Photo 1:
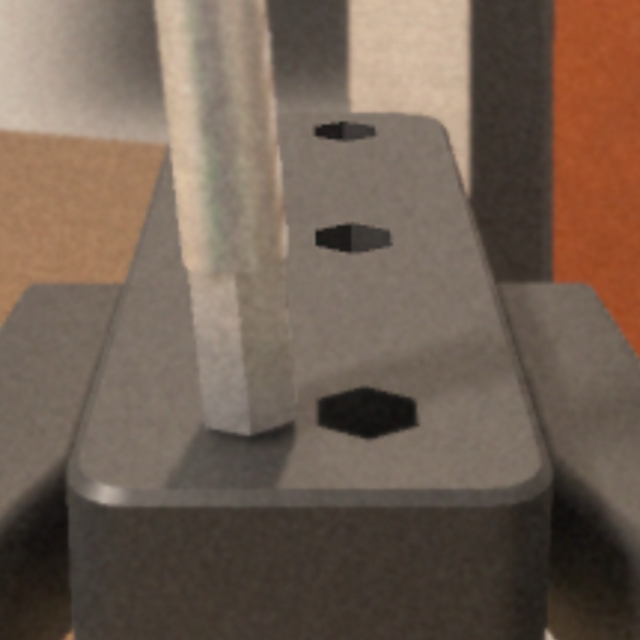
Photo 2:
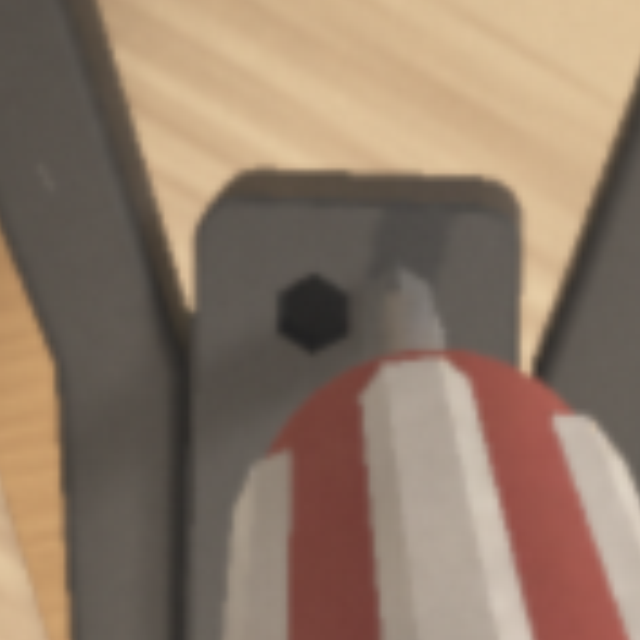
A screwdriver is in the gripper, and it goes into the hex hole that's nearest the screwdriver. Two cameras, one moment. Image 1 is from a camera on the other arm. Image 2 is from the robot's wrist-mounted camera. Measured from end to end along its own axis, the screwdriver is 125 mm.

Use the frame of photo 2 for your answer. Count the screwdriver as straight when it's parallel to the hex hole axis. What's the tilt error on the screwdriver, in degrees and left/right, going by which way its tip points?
5° left
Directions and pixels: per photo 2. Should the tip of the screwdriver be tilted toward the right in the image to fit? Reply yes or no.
yes
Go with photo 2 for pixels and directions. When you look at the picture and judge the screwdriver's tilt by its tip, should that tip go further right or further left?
The tip should go further right.
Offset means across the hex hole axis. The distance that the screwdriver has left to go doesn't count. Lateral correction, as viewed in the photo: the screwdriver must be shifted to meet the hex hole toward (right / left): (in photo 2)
Left
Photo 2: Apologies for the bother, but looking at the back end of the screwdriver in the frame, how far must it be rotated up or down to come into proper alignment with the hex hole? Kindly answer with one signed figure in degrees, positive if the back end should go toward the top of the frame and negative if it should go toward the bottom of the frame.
+2°
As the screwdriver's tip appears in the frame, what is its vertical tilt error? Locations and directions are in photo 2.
Tip tilted up
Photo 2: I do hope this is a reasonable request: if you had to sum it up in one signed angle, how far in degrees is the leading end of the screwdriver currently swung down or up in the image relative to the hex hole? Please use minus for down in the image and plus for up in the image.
+2°
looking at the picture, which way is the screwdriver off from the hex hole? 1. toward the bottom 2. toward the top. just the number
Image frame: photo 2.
2
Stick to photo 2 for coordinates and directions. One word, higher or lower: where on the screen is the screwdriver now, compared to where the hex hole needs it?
higher
